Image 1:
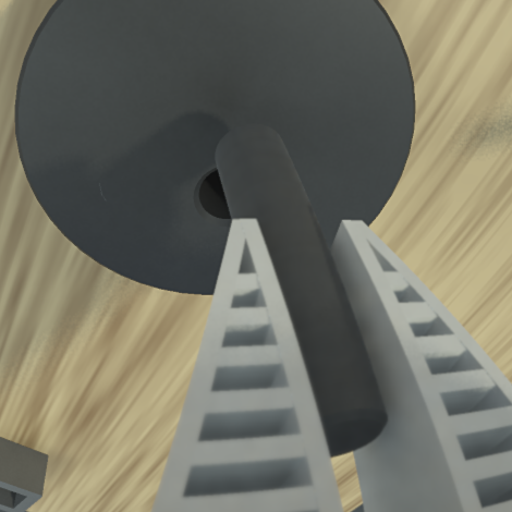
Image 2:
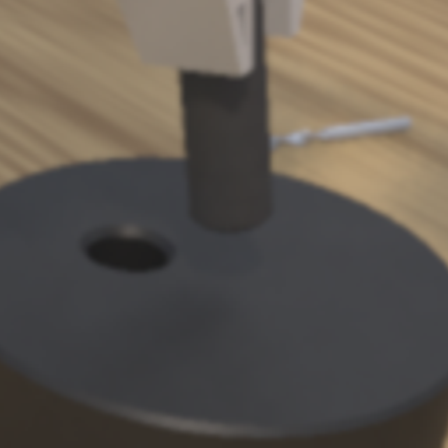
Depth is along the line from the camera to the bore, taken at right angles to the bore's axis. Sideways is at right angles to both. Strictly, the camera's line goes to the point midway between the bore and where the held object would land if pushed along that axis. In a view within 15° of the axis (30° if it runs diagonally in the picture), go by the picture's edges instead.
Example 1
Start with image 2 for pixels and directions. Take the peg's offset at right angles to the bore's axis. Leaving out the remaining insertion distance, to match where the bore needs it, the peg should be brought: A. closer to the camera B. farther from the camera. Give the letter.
B
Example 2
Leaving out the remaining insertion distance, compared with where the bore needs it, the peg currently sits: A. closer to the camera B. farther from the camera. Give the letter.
A
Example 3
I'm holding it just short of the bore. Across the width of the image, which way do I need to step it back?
To the left.
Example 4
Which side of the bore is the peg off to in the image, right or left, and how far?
Right, 15.6 mm
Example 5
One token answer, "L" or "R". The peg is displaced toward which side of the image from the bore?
R
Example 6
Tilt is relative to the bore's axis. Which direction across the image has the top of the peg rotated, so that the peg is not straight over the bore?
Left
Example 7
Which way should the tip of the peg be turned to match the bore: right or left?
Left
